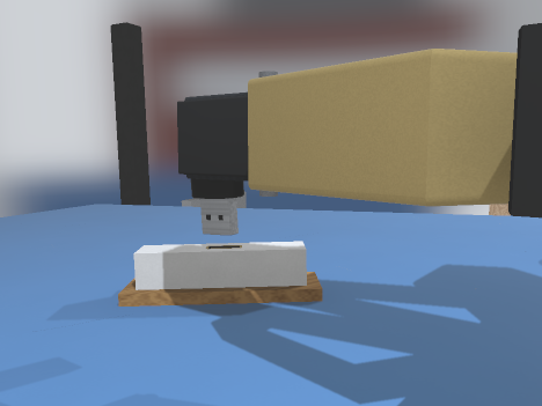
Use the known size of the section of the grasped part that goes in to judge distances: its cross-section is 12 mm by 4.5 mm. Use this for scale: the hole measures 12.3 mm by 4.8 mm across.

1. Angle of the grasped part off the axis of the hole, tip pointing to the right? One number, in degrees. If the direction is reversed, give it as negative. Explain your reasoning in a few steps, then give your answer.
Tip at [220, 233]
10 mm back along its center line: [218, 203]
If it were straight, that would be at [219, 203]
The difference has a component of 1.1 px to the left
At about 3.1 px/mm, that's 1.1 / 3.1 = 0.4 mm
Its back end leans asin(0.4 / 10) = 2° that way, so its tip points to the right
So: 2

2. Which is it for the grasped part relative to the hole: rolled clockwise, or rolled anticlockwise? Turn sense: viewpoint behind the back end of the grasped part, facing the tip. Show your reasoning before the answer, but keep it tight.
Across its tip, its midline runs from [206, 233] to [234, 234]
Matched to the hole, that would run from [202, 235] to [238, 232]
So it's rolled about 37° clockwise
So: Clockwise
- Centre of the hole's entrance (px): [224, 247]
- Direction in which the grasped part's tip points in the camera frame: [0.06, 0.99, 0.12]
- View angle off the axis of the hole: 80°
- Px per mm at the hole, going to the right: 2.5
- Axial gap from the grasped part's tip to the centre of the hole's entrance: 10.8 mm
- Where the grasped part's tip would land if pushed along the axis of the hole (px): [221, 266]
